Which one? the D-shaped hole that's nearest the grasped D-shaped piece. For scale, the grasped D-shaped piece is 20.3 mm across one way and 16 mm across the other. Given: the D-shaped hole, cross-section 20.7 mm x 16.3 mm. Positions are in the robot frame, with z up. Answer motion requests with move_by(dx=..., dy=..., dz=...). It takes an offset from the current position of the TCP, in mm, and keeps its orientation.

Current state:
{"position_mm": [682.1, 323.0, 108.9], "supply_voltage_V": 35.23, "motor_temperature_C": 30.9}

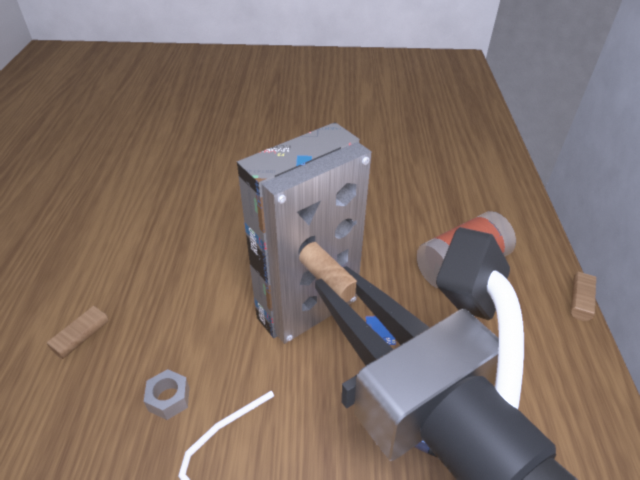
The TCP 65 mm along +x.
move_by(dx=65.0, dy=0.0, dz=0.0)

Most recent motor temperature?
30.9 C
